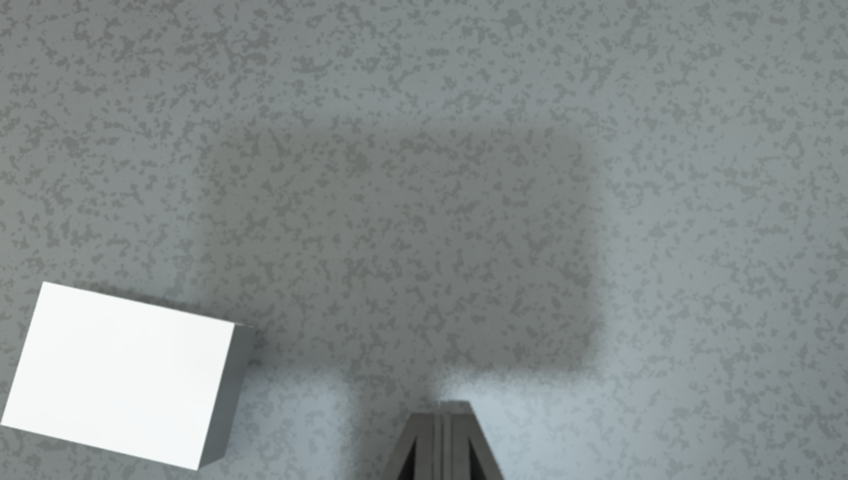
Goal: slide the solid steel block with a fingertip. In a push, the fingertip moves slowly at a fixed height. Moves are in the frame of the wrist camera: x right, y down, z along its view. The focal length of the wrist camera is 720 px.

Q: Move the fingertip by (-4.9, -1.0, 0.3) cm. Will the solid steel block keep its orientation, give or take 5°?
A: Yes.

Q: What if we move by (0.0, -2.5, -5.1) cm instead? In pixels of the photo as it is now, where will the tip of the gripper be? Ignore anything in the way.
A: (456, 333)
